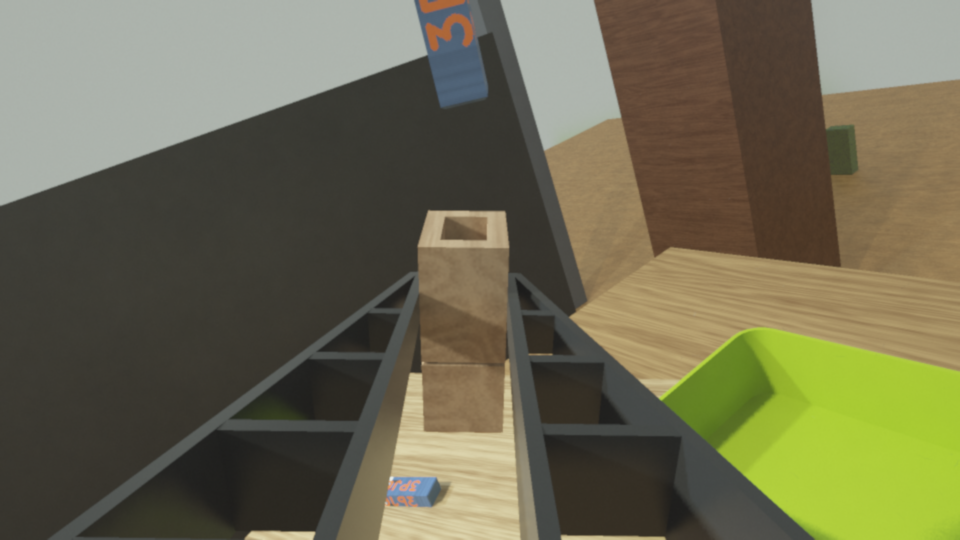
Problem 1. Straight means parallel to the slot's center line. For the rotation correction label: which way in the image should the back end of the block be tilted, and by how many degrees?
Right, 14°

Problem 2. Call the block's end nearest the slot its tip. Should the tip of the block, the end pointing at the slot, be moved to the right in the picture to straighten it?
No

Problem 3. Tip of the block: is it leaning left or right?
Right.
